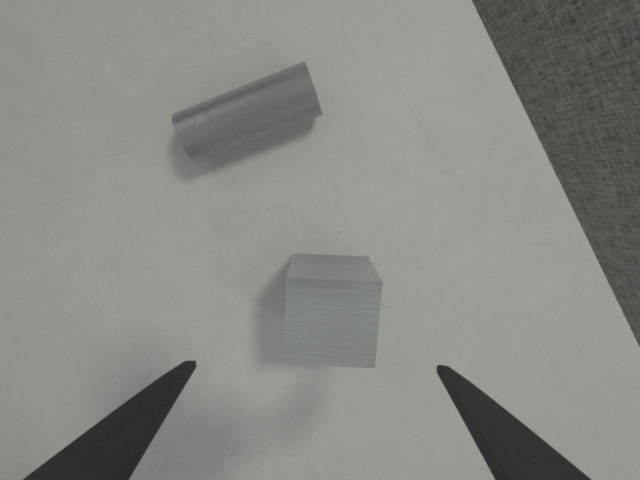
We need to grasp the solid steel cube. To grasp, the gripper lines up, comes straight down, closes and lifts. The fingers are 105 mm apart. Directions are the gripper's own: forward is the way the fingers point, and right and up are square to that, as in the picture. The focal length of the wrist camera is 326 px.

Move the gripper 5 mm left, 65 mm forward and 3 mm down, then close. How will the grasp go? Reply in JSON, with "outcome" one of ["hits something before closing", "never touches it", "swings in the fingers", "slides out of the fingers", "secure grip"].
{"outcome": "secure grip"}

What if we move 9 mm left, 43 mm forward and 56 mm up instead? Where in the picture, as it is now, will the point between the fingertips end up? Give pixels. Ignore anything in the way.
(302, 222)

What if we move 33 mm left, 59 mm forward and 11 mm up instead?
(264, 290)

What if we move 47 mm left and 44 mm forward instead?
(234, 318)

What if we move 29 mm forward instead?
(317, 333)

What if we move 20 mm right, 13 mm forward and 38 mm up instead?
(363, 275)

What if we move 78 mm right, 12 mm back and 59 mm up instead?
(534, 244)

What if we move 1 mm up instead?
(316, 363)
